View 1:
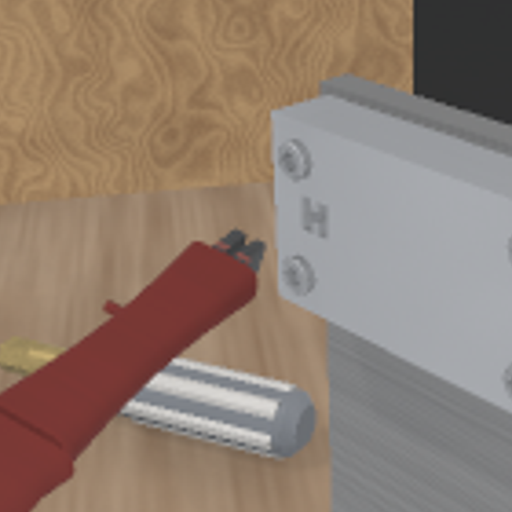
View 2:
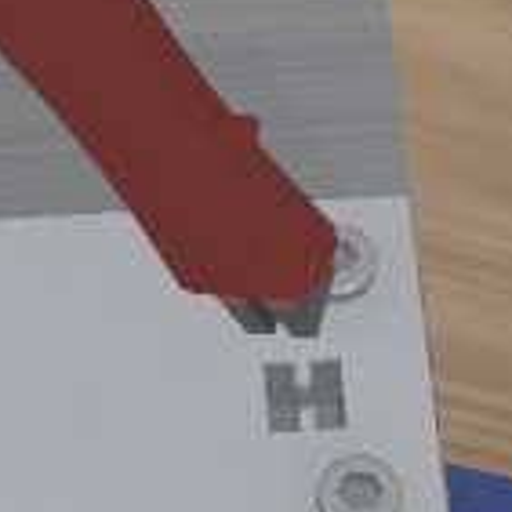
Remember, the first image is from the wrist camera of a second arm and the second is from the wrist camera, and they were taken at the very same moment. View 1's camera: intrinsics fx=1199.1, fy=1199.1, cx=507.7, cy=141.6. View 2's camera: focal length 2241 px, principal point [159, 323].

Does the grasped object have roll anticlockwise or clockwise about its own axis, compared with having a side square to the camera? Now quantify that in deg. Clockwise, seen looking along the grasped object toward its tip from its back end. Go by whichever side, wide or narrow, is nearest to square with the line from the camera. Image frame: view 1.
Unclear from this view: somewhere between 9° anticlockwise and 50° anticlockwise. A closer look or another angle would help.

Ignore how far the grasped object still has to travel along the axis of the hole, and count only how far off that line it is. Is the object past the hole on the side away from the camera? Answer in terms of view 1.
No

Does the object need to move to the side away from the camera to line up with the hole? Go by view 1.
Yes

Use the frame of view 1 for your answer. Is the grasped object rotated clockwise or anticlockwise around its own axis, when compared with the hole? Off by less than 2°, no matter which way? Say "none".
clockwise

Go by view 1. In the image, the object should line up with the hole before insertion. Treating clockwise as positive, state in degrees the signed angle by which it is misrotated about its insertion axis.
+20°

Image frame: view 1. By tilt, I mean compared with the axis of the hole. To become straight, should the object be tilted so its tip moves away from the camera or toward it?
It should be tilted so its tip moves toward the camera.

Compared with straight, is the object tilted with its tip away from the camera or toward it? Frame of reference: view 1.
It's tilted with its tip away from the camera.

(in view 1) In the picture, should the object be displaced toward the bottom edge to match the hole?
No
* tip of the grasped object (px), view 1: [247, 250]
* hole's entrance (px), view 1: [314, 217]
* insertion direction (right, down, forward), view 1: [0.65, -0.25, 0.72]
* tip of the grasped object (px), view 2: [292, 302]
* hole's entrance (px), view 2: [304, 396]
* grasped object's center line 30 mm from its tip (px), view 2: [82, 35]
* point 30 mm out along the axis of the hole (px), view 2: [319, 147]
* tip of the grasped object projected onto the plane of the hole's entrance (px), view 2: [288, 393]
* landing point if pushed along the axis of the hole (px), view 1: [319, 221]

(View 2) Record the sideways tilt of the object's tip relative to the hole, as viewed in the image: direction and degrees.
Right, 22°

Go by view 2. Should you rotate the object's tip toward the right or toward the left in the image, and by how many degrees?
Toward the left, 22°
